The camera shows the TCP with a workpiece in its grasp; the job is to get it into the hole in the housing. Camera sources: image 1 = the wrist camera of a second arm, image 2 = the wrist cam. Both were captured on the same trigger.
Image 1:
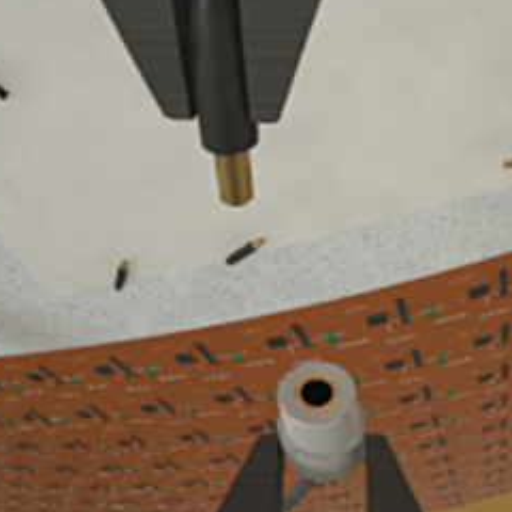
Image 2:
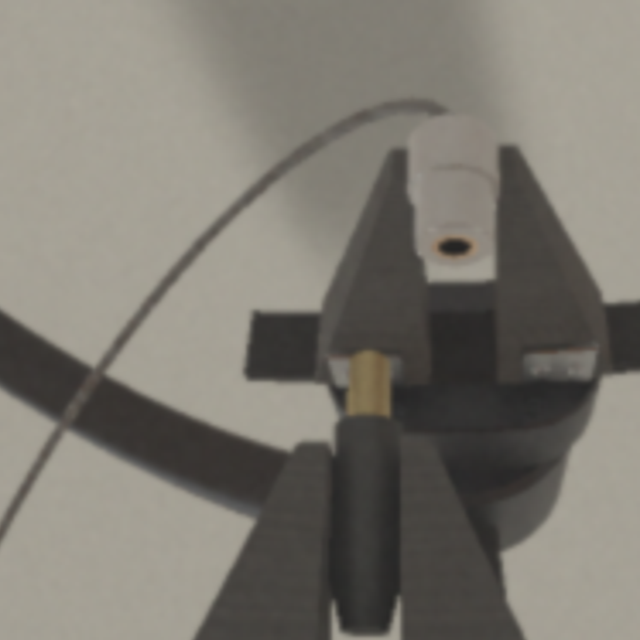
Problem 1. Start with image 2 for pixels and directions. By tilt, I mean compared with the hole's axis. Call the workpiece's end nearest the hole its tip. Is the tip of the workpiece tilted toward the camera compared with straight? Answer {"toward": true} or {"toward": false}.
{"toward": false}
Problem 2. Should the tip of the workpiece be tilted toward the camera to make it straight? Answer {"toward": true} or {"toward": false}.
{"toward": true}
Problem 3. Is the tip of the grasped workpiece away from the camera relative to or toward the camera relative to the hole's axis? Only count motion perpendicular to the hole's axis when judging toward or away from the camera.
toward
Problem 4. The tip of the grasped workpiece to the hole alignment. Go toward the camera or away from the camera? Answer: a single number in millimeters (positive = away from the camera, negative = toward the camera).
16.2
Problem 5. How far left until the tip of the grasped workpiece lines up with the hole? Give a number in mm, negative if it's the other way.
-12.6
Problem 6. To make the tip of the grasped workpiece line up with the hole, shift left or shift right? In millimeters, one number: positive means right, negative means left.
12.6
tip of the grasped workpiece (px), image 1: [237, 199]
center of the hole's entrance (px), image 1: [316, 392]
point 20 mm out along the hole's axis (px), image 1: [307, 327]
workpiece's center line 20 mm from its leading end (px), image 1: [224, 83]
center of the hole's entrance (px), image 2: [454, 247]
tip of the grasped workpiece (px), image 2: [369, 357]
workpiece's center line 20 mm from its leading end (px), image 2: [367, 489]
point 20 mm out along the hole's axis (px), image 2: [456, 349]
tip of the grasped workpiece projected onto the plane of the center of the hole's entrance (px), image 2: [378, 189]
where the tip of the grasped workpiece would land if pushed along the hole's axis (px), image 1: [261, 315]
